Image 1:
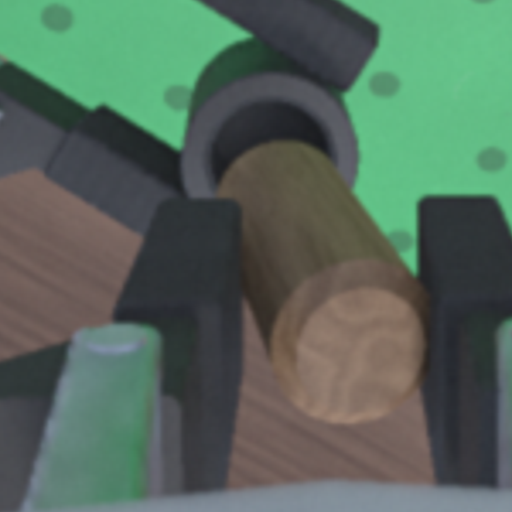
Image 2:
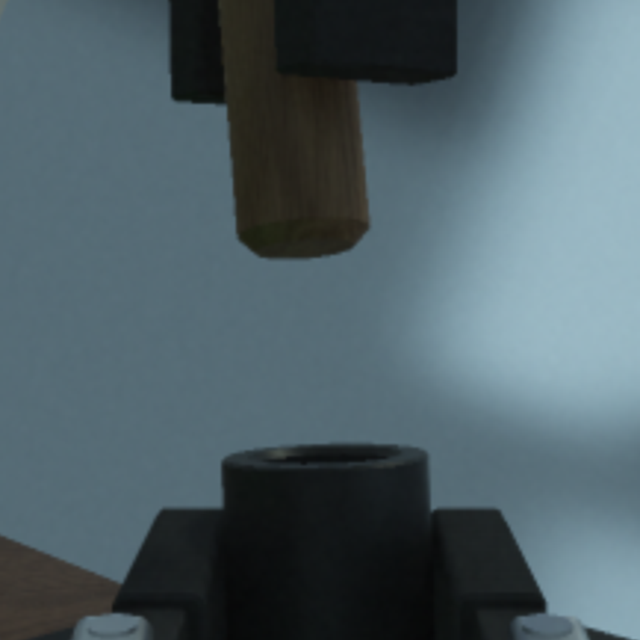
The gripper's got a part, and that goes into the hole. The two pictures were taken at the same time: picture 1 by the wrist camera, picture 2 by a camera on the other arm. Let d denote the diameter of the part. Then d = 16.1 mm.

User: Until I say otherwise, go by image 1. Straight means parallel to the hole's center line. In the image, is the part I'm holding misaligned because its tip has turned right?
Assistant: No
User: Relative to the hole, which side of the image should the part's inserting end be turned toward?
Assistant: Right
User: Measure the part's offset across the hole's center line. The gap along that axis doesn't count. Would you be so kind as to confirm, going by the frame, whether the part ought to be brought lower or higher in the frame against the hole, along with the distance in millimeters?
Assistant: Lower, 1.6 mm
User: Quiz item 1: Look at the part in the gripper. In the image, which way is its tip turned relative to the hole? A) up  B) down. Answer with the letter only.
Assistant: A
